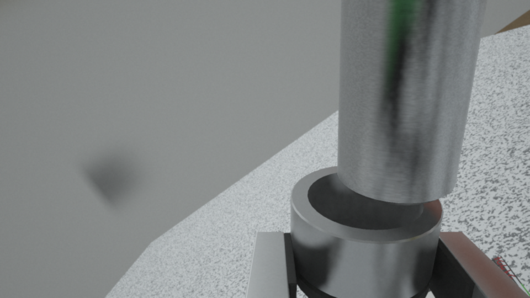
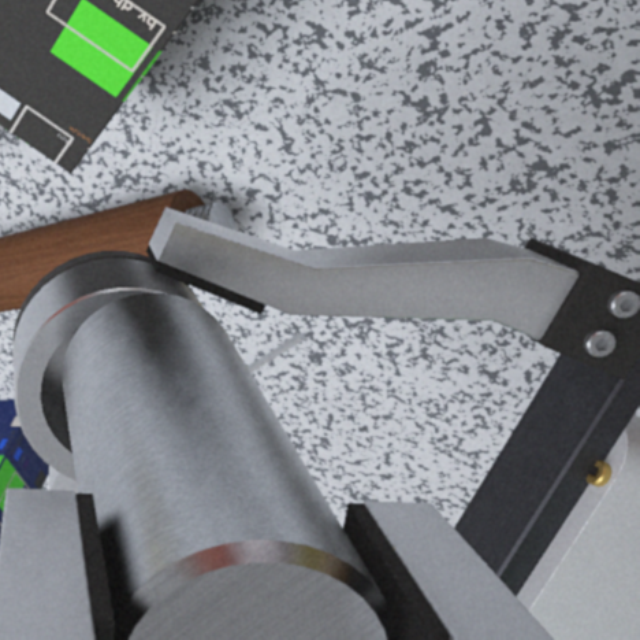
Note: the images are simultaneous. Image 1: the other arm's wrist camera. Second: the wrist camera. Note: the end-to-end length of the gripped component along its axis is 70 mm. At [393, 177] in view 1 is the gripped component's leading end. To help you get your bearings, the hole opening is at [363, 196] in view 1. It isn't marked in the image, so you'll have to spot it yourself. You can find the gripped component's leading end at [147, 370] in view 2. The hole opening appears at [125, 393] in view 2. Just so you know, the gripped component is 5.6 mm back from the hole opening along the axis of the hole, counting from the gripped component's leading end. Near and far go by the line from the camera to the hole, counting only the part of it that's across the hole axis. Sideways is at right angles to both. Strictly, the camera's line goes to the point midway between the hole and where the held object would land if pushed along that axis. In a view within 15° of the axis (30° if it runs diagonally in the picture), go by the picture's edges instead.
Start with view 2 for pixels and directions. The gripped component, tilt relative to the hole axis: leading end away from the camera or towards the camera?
towards
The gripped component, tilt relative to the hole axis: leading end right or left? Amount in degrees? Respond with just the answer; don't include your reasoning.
0.8 deg right
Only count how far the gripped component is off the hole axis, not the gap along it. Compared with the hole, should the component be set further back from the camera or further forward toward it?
Further back
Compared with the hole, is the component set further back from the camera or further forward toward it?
Further forward
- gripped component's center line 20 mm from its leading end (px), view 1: [400, 105]
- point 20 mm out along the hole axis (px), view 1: [369, 127]
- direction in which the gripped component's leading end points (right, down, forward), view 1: [0.06, 0.91, 0.41]
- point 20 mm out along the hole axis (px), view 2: [141, 446]
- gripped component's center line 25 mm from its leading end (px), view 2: [173, 444]
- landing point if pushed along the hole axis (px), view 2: [142, 357]
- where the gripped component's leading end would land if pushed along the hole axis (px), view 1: [391, 195]
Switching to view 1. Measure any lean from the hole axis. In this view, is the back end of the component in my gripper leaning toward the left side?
Yes
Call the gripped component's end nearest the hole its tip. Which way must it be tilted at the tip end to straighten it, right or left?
left
